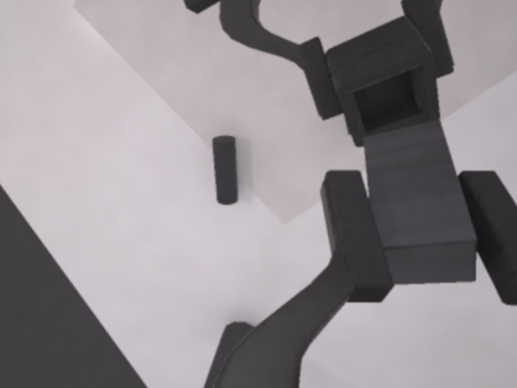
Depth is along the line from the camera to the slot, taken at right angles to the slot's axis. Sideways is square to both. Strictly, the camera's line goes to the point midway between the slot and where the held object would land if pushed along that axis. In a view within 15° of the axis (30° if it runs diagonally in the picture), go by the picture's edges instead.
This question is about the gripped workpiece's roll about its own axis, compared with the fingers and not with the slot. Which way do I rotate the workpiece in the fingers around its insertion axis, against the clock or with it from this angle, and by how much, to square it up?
With the clock, 26°

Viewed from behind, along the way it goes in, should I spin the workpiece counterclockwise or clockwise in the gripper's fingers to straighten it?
clockwise

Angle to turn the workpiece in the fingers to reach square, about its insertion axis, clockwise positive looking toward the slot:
+26°

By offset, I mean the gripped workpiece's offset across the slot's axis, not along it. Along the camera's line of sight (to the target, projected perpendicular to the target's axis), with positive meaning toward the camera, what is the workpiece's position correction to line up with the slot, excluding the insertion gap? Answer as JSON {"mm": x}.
{"mm": -5}

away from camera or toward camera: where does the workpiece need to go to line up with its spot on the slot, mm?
away from camera, 5 mm

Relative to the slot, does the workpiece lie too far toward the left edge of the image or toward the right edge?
It lies too far toward the left edge.

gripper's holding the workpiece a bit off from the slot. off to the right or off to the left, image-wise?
to the left

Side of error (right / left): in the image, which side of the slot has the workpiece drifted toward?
Left

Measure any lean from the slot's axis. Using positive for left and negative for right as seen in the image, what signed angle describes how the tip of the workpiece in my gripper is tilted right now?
-8°

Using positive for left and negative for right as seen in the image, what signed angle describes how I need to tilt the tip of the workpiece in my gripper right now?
8°
